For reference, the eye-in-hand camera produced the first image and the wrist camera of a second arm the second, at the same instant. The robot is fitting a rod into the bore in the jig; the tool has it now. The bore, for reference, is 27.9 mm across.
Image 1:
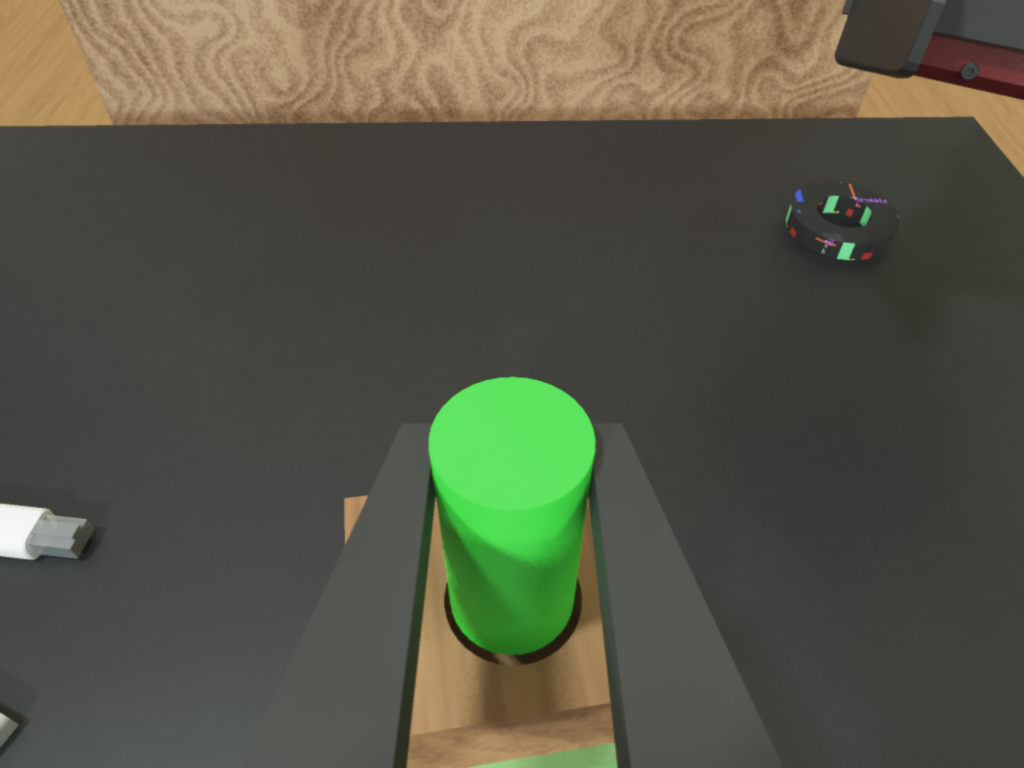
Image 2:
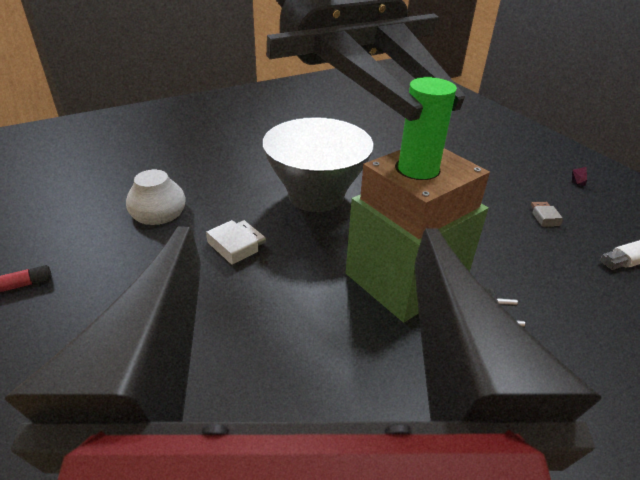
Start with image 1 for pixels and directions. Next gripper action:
It's lined up and straight, so slide it straight in.
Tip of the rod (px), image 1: [512, 594]
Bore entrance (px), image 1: [513, 596]
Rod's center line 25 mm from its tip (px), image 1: [512, 530]
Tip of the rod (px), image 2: [418, 168]
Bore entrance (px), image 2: [417, 168]
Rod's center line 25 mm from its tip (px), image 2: [425, 130]
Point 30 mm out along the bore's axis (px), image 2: [425, 122]
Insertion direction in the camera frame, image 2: [-0.03, 0.78, 0.62]
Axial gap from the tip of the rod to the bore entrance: 0.1 mm
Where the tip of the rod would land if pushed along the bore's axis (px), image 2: [418, 168]
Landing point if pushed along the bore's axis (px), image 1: [512, 594]
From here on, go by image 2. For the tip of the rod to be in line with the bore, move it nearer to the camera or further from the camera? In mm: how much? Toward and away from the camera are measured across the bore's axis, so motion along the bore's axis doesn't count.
0.3 mm further
